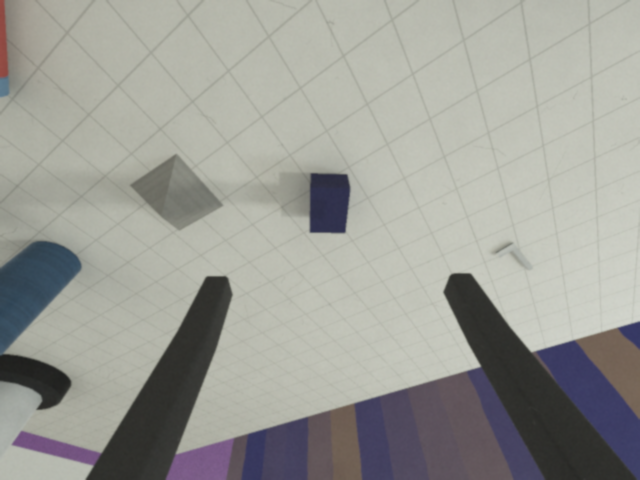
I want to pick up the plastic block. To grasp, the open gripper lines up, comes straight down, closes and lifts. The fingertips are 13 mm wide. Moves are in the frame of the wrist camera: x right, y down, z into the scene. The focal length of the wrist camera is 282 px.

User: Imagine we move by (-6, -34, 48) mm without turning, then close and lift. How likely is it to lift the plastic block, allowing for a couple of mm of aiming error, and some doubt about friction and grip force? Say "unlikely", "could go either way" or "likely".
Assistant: could go either way

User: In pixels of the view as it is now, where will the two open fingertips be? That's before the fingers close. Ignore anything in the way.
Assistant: (245, 216) and (400, 215)

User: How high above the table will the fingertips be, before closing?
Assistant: 20 mm
